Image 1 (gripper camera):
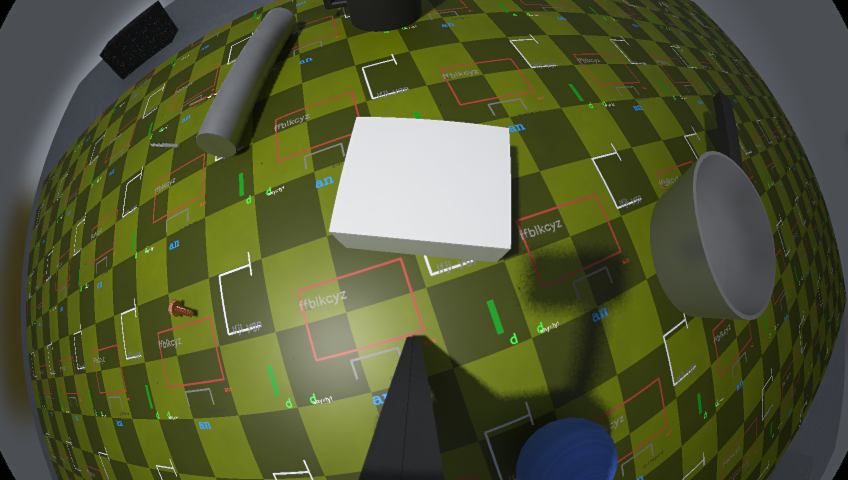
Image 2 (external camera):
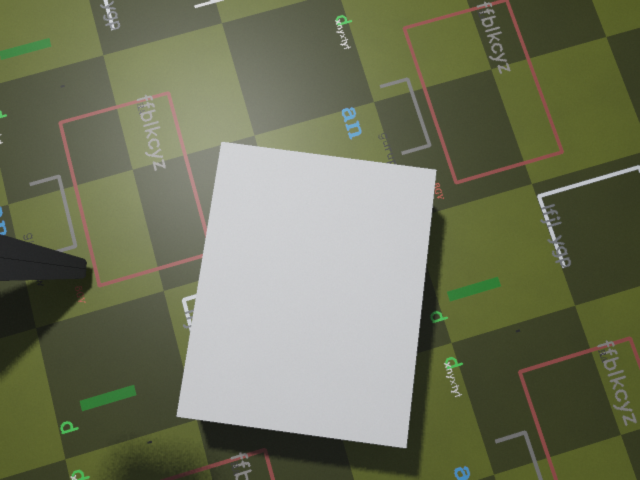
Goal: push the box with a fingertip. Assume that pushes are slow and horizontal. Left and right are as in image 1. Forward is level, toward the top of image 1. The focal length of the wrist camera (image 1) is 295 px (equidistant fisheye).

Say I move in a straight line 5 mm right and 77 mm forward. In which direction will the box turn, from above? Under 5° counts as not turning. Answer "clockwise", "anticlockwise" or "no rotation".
no rotation

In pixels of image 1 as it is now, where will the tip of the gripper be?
(421, 224)

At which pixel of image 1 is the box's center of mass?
(426, 186)

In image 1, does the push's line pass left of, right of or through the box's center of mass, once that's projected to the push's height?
Through it
